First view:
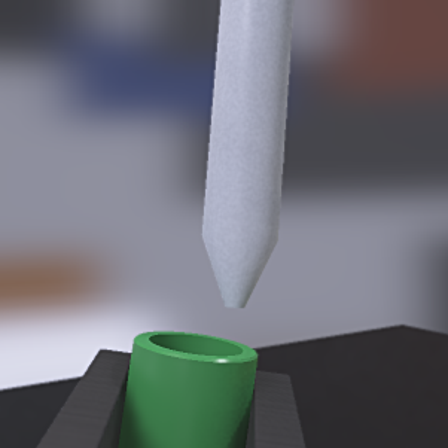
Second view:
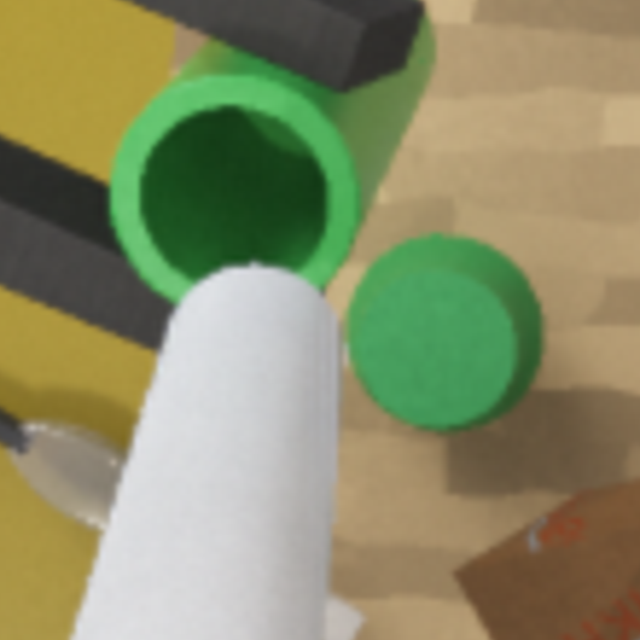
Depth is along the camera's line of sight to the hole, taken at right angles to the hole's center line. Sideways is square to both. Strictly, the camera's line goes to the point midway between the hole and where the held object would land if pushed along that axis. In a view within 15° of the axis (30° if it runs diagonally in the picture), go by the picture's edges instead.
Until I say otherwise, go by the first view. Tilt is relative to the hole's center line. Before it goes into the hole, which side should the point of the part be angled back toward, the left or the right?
It should be angled back toward the left.
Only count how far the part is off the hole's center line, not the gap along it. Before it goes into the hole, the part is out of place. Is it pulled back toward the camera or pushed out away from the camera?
Pushed out
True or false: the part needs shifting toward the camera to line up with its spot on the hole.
True
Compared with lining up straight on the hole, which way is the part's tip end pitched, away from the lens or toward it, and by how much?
Toward the lens, 5°
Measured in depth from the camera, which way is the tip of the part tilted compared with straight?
Toward the camera
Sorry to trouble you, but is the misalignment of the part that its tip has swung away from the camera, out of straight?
No
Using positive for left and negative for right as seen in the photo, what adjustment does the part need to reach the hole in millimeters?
+6.0 mm
